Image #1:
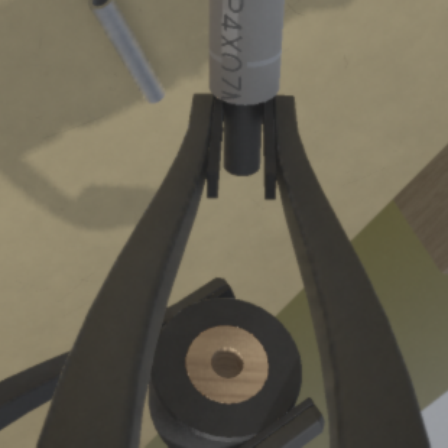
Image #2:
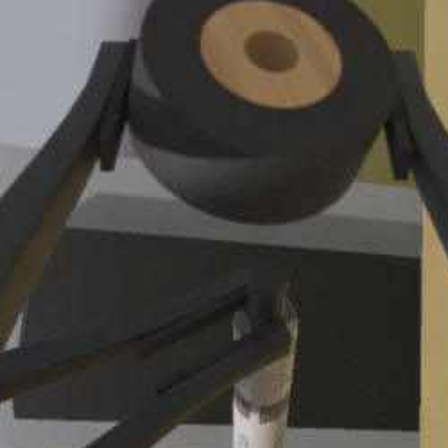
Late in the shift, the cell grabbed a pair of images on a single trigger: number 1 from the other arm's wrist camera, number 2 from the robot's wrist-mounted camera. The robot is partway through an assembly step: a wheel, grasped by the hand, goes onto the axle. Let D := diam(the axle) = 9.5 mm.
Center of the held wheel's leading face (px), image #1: (227, 362)
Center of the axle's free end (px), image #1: (241, 165)
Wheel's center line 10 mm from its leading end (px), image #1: (223, 379)
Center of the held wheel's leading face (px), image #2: (246, 123)
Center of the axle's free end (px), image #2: (268, 274)
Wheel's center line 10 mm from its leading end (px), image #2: (258, 88)
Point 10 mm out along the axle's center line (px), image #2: (270, 252)
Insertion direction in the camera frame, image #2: [-0.02, 0.70, 0.72]
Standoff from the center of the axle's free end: 65 mm
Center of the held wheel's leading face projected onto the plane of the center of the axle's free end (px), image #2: (243, 297)
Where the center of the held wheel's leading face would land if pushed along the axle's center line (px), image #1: (230, 185)
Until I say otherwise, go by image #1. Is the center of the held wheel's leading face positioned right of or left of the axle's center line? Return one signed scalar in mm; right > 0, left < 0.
-3
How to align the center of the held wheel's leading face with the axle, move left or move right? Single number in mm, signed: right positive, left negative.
+3
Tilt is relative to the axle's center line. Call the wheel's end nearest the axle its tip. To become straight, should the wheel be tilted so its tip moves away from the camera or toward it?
It should be tilted so its tip moves away from the camera.
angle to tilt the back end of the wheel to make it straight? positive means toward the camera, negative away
+10°
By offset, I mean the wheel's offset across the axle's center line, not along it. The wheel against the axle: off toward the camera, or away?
toward the camera
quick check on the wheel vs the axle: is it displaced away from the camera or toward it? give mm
toward the camera, 8 mm
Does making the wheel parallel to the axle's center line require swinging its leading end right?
No
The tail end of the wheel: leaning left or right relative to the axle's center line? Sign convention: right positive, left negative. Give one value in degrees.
-6
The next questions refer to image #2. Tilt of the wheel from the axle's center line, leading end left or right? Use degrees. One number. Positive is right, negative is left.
-11
